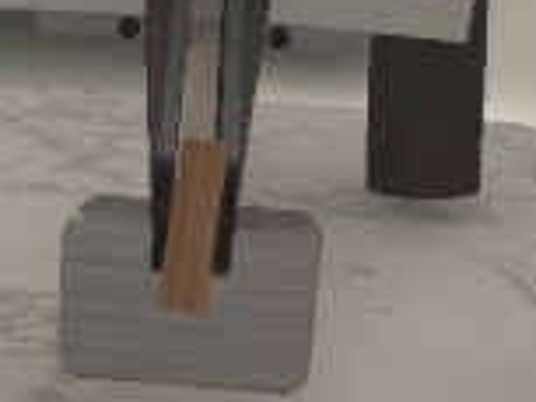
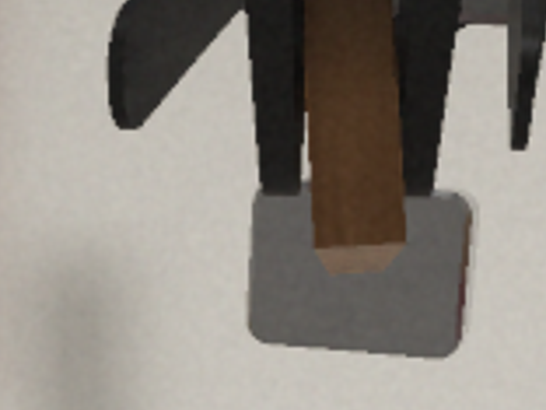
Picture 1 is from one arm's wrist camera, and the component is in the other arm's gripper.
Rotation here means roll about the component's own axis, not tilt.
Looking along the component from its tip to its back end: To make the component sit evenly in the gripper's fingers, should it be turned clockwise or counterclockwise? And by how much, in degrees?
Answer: Counterclockwise, 5°

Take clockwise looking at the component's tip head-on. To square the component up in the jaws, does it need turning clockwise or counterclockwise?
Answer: Counterclockwise

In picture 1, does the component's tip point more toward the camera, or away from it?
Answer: Toward

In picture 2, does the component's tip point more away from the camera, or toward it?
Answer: Away

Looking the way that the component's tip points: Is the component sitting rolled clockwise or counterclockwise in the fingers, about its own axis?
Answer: Counterclockwise

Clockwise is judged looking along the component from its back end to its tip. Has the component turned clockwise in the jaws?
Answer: No
